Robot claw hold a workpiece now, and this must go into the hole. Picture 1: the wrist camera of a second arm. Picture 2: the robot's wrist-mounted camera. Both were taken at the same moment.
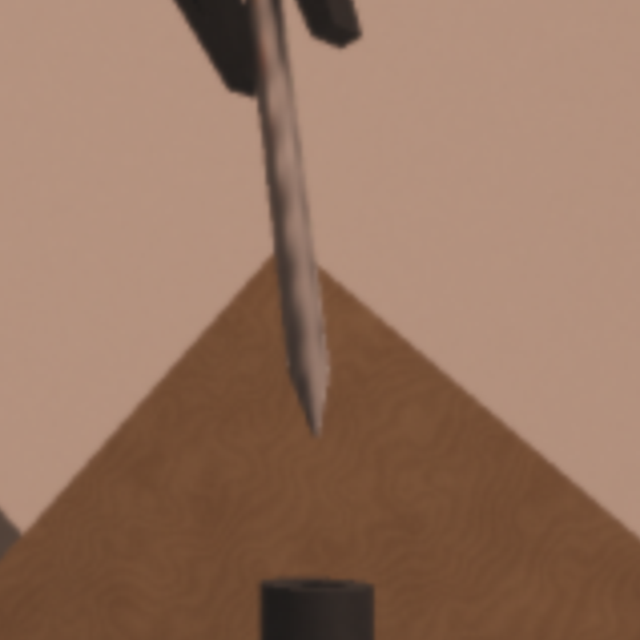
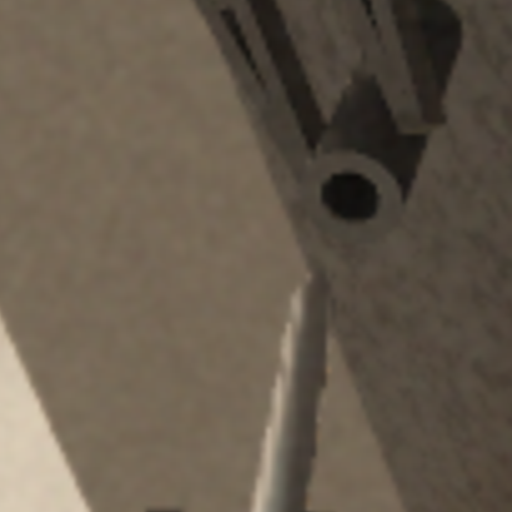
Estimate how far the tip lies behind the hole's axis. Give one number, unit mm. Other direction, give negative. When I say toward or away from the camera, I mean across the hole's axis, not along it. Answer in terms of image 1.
0

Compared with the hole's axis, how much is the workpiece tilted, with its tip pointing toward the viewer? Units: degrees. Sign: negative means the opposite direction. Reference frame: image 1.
+4.0

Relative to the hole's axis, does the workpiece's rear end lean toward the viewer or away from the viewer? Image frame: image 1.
away

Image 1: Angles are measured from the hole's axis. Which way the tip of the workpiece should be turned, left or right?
It should be turned to the left.

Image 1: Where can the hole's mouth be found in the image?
(316, 583)

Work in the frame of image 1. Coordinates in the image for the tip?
(316, 436)

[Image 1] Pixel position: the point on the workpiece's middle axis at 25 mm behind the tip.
(290, 214)

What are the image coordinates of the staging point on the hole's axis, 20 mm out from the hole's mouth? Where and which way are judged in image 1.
(312, 389)

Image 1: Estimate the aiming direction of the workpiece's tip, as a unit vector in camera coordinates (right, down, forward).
[0.08, 0.93, -0.35]

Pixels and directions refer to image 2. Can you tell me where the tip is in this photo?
(320, 267)

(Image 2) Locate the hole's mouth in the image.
(350, 198)

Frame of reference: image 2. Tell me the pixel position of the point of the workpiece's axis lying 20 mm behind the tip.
(301, 380)

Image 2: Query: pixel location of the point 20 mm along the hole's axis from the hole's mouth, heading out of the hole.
(313, 289)

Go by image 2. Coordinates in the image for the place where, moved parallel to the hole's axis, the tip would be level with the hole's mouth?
(348, 200)

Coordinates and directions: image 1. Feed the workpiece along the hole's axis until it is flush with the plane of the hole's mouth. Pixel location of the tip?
(319, 583)
